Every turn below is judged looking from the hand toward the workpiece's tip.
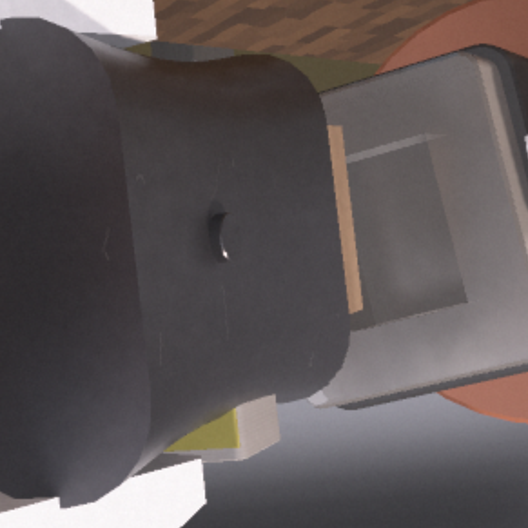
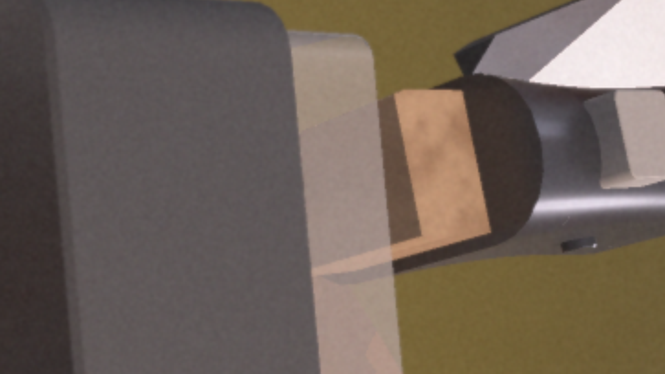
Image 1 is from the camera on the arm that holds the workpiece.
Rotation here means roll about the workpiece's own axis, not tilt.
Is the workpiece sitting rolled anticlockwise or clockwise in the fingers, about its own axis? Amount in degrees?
0°
